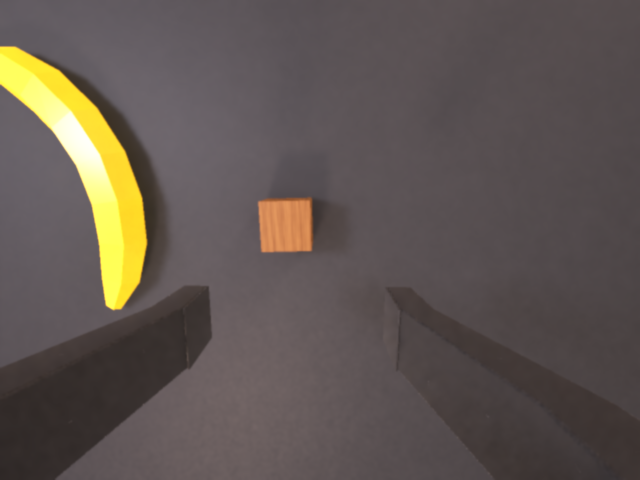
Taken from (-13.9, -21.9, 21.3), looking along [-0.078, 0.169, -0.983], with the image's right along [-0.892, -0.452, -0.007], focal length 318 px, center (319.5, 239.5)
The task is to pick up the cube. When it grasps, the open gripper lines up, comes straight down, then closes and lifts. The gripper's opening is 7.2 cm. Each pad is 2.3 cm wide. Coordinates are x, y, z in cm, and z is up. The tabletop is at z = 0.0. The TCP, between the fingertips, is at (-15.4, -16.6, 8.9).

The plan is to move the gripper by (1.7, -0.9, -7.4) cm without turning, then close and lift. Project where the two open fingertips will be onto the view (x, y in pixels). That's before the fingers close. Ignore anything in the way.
(231, 241) and (345, 242)

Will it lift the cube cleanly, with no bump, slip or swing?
Yes.

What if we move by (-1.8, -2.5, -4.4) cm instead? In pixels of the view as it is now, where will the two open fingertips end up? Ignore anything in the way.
(287, 254) and (419, 255)

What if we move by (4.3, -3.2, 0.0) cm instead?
(141, 196) and (327, 197)

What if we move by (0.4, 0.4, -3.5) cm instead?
(223, 287) and (360, 288)

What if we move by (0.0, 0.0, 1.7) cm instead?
(194, 331) and (393, 333)

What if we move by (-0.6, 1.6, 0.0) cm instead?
(208, 349) and (377, 351)
